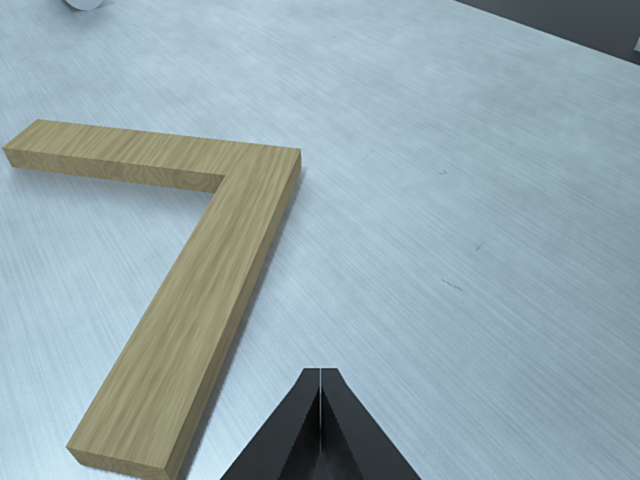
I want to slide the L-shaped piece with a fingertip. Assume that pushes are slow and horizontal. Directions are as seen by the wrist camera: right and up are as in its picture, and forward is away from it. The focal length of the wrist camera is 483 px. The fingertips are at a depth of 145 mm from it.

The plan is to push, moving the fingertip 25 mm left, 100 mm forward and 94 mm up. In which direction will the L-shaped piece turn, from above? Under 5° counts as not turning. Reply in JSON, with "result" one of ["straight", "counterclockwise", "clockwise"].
{"result": "counterclockwise"}

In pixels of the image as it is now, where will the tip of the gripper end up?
(270, 147)

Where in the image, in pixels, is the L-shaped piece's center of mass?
(174, 210)

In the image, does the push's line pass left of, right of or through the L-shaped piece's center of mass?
Right of it
